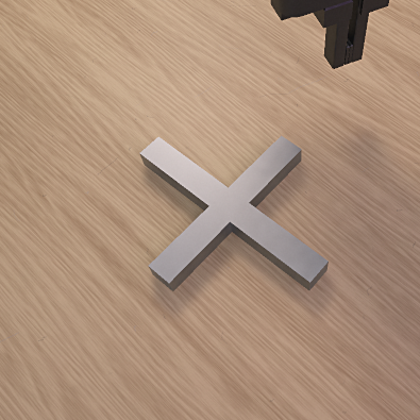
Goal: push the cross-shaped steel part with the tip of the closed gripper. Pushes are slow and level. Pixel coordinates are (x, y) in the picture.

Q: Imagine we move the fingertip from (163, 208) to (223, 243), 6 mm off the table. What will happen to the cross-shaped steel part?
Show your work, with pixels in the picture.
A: In the picture, it goes mostly right.
The center of mass is at (230, 209).
The push's line passes below the center of mass.
Pushing right, below the center of mass, turns it counterclockwise.
Answer: It slides, and turns counterclockwise by about 25° (seen from above).
